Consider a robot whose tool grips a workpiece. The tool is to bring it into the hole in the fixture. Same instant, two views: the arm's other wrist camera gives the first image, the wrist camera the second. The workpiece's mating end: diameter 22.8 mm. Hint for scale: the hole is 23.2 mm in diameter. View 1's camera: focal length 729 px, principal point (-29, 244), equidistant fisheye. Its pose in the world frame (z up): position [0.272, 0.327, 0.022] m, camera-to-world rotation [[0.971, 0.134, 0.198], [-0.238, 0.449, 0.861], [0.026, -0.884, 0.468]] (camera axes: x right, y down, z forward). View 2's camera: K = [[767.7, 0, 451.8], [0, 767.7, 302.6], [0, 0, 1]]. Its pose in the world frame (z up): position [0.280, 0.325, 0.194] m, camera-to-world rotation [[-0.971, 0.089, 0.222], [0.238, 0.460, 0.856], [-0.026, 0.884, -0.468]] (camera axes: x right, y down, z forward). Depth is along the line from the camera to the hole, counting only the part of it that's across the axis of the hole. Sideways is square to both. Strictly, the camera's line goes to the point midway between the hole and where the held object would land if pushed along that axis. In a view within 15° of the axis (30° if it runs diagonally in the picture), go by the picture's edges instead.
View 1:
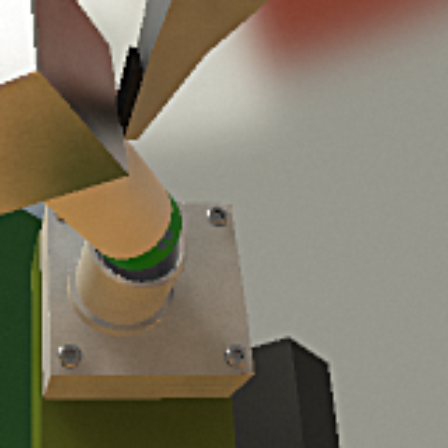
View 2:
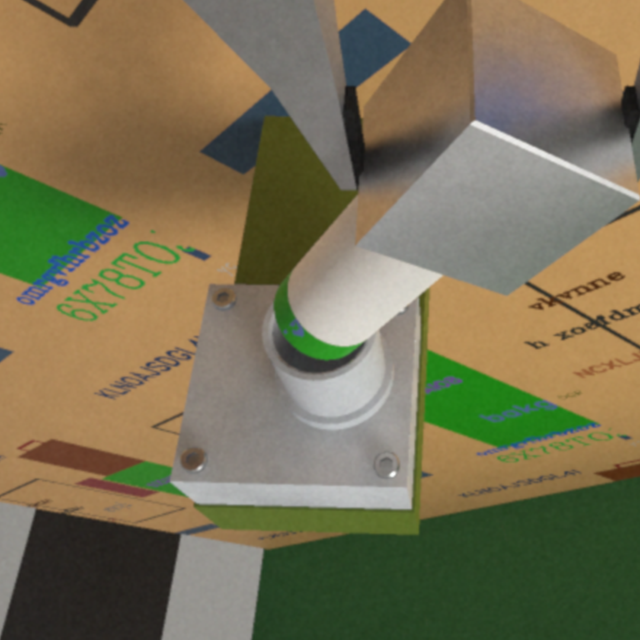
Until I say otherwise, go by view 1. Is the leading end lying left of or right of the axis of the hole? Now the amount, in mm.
left, 0.1 mm
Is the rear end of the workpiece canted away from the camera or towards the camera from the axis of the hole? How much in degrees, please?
towards, 18°
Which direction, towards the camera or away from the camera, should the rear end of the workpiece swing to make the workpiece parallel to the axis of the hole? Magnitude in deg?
away, 18°
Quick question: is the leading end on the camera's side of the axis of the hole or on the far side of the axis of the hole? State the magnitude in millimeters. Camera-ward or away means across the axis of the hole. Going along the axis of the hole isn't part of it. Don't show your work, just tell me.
0.0 mm
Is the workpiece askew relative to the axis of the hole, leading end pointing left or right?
right
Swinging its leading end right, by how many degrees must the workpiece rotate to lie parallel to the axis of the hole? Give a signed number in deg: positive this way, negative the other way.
-28
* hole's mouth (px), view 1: (138, 241)
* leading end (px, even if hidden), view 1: (142, 231)
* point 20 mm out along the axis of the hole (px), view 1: (155, 201)
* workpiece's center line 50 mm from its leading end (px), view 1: (55, 138)
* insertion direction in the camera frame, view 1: [0.00, 0.47, 0.88]
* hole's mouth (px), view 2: (319, 327)
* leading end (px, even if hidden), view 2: (316, 317)
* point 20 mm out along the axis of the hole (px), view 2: (305, 287)
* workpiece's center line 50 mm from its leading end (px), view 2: (426, 209)
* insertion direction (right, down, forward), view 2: [0.00, 0.47, 0.88]
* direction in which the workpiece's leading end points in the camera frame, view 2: [-0.54, 0.42, 0.73]
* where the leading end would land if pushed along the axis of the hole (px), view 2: (320, 327)
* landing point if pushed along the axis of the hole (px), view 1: (138, 240)
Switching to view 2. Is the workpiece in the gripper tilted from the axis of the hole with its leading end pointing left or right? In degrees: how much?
left, 31°
